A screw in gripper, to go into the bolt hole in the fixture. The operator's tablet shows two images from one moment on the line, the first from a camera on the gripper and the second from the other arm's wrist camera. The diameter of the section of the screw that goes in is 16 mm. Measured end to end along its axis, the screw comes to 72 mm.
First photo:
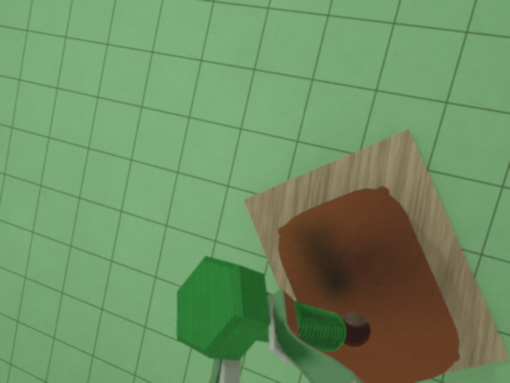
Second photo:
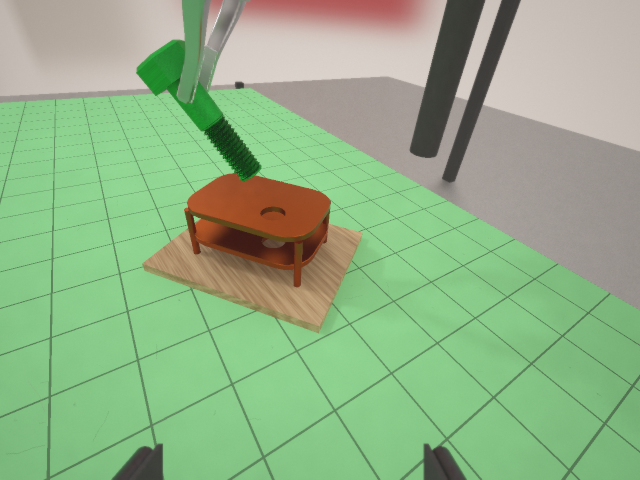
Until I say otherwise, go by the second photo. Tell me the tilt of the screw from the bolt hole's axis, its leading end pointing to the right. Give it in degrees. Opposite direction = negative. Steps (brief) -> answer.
Leading end at (251, 173)
50 mm back along its center line: (191, 96)
If it were straight, that would be at (245, 82)
The difference has a component of 56.4 px to the left
At about 2.04 px/mm, that's 56.4 / 2.04 = 27.6 mm
Its back end leans asin(27.6 / 50) = 34° that way, so its leading end points to the right
Answer: 34
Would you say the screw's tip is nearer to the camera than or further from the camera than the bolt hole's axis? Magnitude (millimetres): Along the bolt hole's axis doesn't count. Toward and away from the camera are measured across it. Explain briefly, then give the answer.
The second photo: leading end at (251, 173), bolt hole at (273, 213)
The first photo: leading end at (329, 331), bolt hole at (352, 329)
Let g be the gap along the axis, d the offset away from the second photo's camera, and s the offset to the right in the second photo
s ≈ -12.0 mm
In the second photo it looks 23.9 mm out along the axis: 0.84 g + 0.54 d + 0.02 s = 23.9
In the first photo it looks 2.7 mm out along the axis: 0.37 g - 0.79 d + 0.49 s = 2.7
Solving: g = 27.5 mm, d = 2.0 mm
Answer: Further, 2.0 mm
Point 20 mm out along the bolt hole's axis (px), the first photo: (350, 348)
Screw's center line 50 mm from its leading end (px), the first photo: (253, 314)
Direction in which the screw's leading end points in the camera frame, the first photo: [0.62, 0.37, 0.69]
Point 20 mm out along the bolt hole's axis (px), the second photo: (272, 185)
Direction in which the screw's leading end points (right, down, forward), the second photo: [0.50, 0.68, 0.53]
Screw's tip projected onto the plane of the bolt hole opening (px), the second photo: (254, 212)
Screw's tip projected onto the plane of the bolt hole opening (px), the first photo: (335, 309)
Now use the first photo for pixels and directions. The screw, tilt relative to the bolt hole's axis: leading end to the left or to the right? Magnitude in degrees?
Right, 27°
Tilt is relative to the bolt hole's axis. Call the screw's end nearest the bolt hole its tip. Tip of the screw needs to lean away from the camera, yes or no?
No
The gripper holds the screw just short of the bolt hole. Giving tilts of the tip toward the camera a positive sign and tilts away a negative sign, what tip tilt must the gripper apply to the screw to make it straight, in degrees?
+22°
